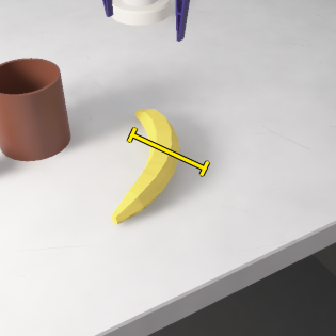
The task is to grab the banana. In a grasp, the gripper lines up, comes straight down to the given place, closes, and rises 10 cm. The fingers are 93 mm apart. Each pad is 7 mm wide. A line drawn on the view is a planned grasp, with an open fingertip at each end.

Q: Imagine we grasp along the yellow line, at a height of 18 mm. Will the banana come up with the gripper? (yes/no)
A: no
